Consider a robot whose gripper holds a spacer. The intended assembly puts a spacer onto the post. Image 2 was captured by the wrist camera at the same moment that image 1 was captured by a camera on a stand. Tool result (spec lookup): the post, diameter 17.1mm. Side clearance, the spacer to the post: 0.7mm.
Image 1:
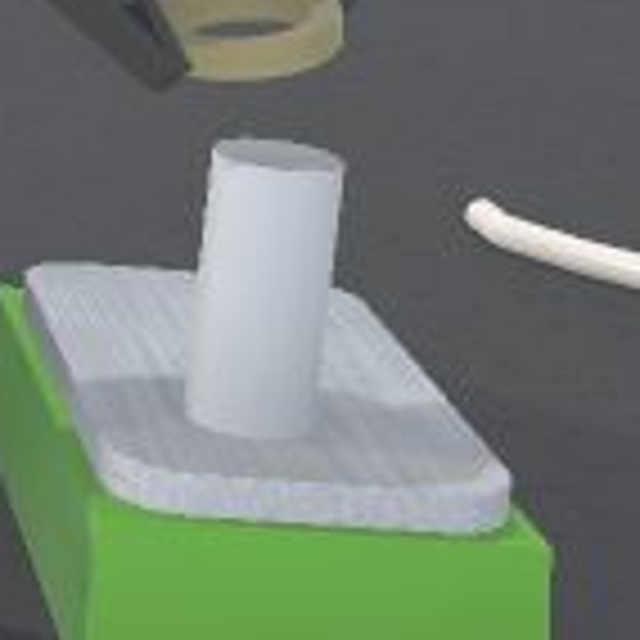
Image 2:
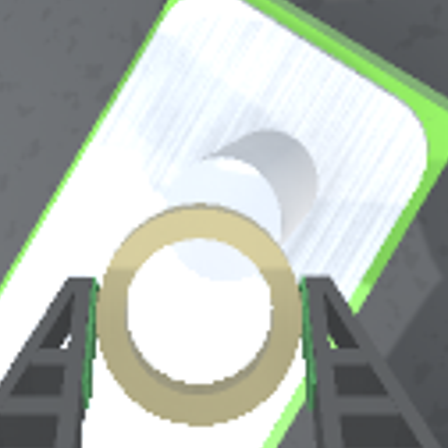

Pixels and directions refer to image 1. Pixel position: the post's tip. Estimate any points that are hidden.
(278, 155)
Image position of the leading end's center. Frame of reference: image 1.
(245, 44)
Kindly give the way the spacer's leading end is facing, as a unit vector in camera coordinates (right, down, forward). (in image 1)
[0.09, 0.97, 0.23]
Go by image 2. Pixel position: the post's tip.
(221, 219)
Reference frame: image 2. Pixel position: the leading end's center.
(199, 306)
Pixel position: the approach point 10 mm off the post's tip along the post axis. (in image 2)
(203, 234)
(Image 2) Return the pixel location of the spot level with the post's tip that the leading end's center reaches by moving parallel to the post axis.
(222, 281)
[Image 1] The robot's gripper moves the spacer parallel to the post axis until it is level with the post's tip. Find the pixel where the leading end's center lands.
(234, 139)
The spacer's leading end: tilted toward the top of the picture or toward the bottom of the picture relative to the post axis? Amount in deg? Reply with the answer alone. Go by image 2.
Down, 1°
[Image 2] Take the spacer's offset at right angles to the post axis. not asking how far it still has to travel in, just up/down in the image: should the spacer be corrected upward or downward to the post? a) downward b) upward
b
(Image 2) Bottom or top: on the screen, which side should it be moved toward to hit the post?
top
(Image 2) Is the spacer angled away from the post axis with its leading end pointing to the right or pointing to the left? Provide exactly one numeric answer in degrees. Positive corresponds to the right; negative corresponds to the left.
-15
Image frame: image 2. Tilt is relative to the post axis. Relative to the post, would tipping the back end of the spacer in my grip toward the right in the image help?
No
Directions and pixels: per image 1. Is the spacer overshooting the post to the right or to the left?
left
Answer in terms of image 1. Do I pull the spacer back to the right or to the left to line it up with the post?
right
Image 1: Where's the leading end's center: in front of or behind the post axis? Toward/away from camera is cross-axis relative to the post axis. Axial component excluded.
Behind
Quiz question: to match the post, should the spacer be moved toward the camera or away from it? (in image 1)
Toward it
